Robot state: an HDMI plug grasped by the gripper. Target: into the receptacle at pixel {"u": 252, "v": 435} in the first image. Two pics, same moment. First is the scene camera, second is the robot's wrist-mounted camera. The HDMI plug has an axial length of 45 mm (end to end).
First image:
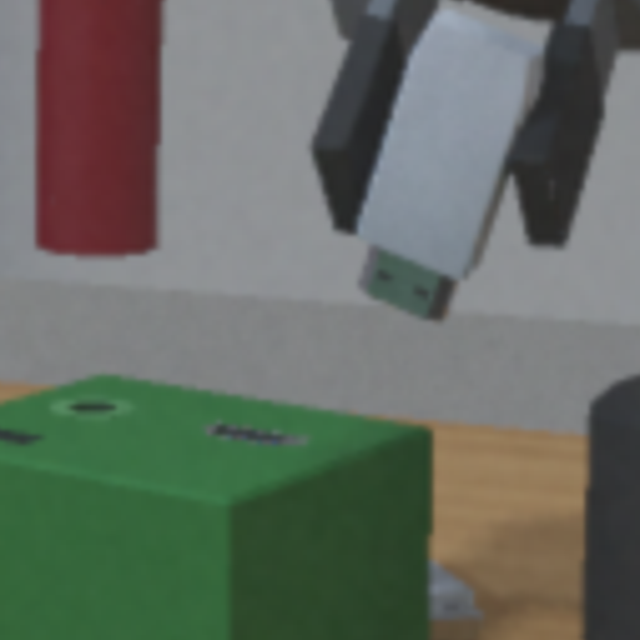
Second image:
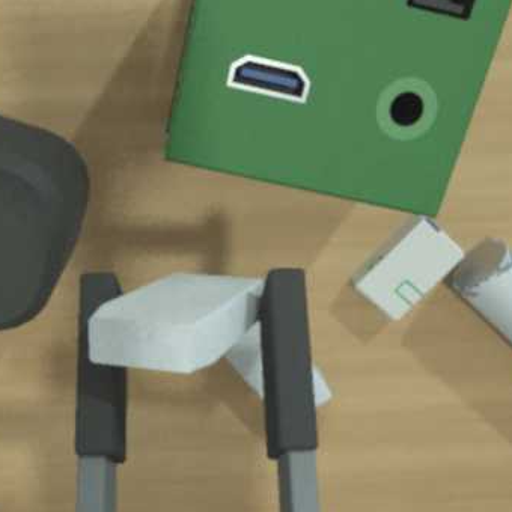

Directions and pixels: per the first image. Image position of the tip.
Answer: (400, 303)
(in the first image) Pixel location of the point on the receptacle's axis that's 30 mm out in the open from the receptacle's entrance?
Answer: (254, 223)
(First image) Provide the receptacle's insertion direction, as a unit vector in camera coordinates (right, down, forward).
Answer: [0.00, 0.98, 0.18]
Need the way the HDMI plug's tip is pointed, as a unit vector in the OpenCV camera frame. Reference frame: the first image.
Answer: [-0.24, 0.86, 0.45]
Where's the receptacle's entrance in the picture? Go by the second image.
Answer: (269, 78)
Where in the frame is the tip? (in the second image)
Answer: (229, 287)
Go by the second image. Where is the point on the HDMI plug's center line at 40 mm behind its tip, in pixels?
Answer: (153, 335)
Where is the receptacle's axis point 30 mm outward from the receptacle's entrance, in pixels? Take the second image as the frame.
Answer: (291, 92)
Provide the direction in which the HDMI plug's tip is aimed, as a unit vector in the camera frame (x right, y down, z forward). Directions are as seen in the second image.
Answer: [0.32, -0.17, 0.93]
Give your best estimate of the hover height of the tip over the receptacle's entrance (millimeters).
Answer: 12.7 mm
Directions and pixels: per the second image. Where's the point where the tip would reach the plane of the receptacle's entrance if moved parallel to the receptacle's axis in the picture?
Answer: (226, 266)
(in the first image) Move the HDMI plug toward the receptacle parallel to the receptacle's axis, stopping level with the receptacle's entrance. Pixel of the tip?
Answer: (398, 385)
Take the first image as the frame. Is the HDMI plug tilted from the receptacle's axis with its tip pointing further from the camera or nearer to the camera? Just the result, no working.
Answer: Further
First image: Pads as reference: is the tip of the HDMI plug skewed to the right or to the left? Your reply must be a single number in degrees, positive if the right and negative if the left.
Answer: -19
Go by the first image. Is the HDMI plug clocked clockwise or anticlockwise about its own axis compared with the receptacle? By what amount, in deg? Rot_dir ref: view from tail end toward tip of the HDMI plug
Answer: Anticlockwise, 14°
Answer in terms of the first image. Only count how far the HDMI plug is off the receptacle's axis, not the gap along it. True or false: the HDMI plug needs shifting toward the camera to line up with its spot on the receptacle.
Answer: True
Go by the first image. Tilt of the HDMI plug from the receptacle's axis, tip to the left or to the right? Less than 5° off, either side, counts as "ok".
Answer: Left
